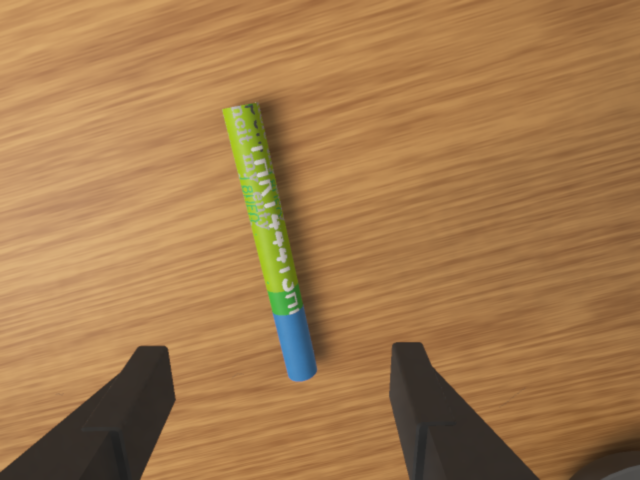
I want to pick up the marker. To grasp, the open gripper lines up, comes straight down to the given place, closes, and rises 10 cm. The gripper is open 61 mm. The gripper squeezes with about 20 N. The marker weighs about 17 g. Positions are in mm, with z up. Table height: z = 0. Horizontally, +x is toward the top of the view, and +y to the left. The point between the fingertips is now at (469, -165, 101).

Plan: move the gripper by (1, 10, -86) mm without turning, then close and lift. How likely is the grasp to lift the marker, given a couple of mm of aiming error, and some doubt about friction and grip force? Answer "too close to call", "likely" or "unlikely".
unlikely

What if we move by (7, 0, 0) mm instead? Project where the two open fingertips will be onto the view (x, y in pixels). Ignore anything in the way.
(169, 353) and (391, 350)

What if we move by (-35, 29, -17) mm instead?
(115, 428) and (292, 425)
